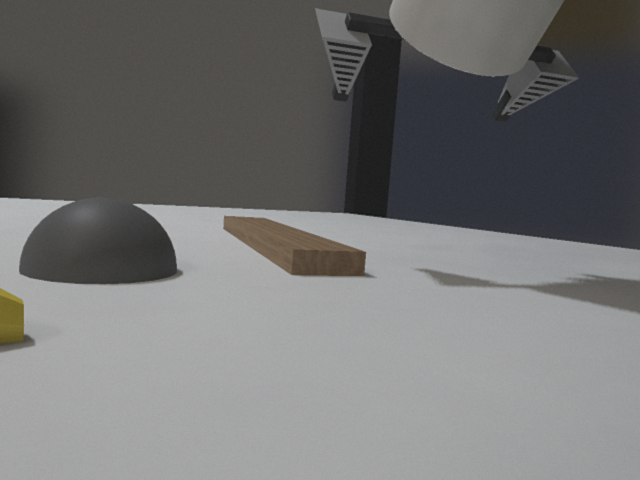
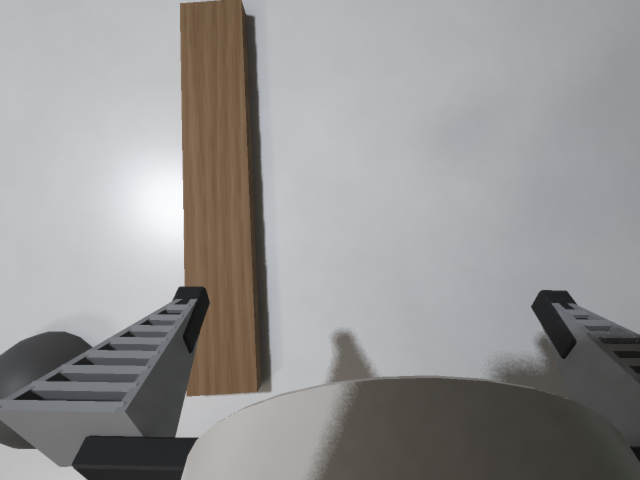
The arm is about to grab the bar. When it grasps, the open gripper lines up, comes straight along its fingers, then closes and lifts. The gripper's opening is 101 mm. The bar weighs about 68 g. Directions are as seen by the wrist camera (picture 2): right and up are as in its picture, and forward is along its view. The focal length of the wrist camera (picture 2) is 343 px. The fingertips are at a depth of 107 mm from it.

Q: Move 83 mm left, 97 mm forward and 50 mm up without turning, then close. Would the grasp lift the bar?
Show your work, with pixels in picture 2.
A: Open fingertips: (121, 185) and (290, 186)
Their height above the table: 9 mm
Way in: clear.
The fingers overlap it by 8 mm from their tips.
Width at the pads: 38 mm
Once gripped, the pads press on it head-on.
Weight: about 68 g
Center of mass: (219, 186)
The pads can hold that.
Answer: Yes

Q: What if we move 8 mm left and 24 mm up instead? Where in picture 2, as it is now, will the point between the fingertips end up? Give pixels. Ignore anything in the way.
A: (344, 218)

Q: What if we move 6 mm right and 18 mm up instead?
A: (388, 238)
